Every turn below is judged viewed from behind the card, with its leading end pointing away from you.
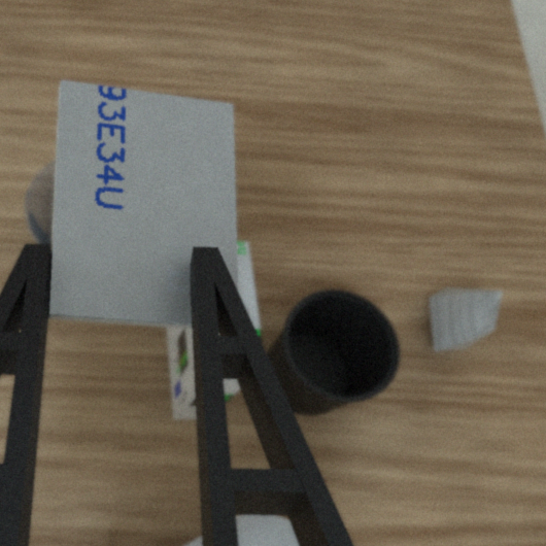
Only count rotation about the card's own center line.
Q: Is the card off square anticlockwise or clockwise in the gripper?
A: Clockwise
